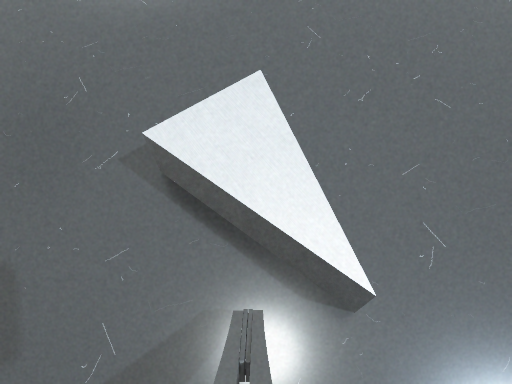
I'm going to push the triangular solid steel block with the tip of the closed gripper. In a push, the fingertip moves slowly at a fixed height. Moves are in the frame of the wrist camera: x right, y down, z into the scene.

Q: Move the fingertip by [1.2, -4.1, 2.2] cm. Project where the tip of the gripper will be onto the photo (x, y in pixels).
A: [275, 211]

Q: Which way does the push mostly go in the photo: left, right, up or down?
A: up

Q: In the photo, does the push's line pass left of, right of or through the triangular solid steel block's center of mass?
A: Right of it

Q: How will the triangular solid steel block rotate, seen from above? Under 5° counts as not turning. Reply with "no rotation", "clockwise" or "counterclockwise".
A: counterclockwise
